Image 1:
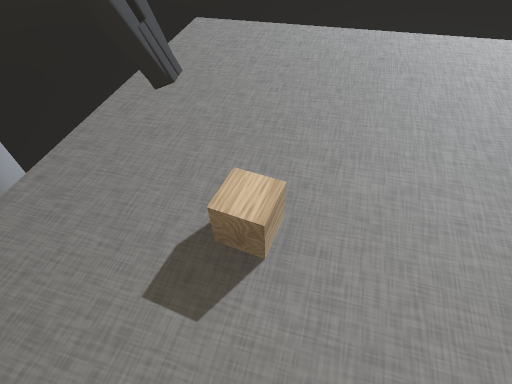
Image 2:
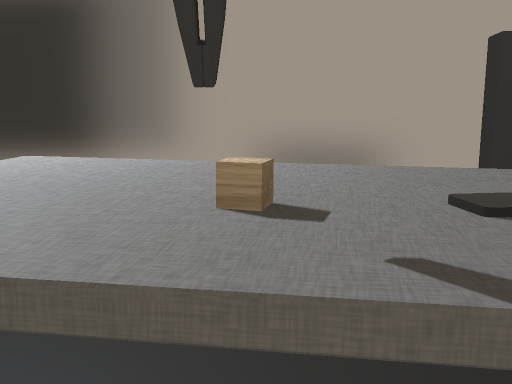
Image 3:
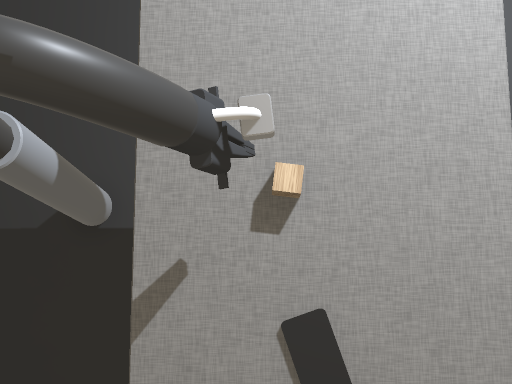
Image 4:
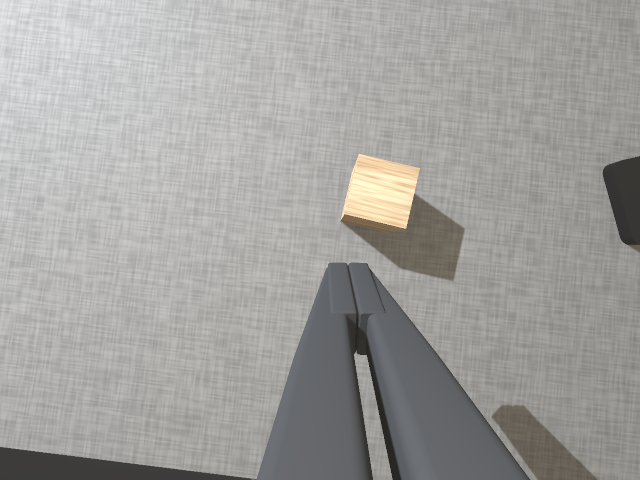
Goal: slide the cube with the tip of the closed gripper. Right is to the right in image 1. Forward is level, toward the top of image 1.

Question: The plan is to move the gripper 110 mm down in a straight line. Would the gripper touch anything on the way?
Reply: Yes.
